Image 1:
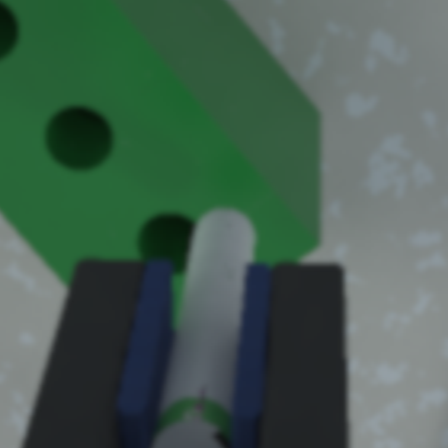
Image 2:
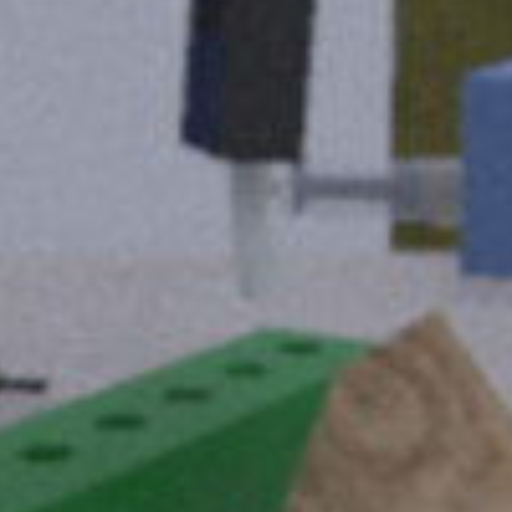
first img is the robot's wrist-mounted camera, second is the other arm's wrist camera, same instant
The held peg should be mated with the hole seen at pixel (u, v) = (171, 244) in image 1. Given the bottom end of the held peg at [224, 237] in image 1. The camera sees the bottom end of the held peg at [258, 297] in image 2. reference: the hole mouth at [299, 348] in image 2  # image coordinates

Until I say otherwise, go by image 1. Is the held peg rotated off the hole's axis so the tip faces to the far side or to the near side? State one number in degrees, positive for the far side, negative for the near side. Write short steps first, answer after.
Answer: If it were straight, the held peg would be seen about 27° from end-on
It's seen about 22° from end-on
Its rear end leans 27 - 22 = 5° to the near side, so its tip points to the far side
Answer: 5
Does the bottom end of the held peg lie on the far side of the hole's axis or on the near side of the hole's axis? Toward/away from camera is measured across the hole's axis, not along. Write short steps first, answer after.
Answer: Image 1: tip at [224, 237], hole at [171, 244]
Image 2: tip at [258, 297], hole at [299, 348]
Let g be the gap along the axis, d the offset away from image 1's camera, and s the offset to the right in image 1
s ≈ 5.5 mm
In image 1 it looks -1.9 mm out along the axis: 0.46 g + 0.89 d - 0.03 s = -1.9
In image 2 it looks 8.6 mm out along the axis: 0.97 g + 0.04 d + 0.25 s = 8.6
Solving: g = 7.7 mm, d = -5.9 mm
Answer: Near side
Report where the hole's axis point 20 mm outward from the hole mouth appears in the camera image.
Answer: [149, 338]
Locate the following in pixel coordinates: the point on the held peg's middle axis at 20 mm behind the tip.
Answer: [212, 320]
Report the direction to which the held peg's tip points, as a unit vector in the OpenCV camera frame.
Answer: [0.05, -0.17, 0.98]
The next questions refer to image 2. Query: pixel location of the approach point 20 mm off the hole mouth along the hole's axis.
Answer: [299, 229]
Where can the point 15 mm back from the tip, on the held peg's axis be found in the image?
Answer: [250, 209]
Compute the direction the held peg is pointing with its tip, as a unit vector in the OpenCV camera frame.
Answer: [0.09, 0.98, 0.18]
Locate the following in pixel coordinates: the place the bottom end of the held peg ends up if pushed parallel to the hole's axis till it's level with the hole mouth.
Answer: [259, 341]
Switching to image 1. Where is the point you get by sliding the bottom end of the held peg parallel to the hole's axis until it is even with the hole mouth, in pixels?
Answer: [229, 205]
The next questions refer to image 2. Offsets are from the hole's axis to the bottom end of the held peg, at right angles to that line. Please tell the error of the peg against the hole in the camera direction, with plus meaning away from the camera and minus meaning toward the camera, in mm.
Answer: +4.6 mm
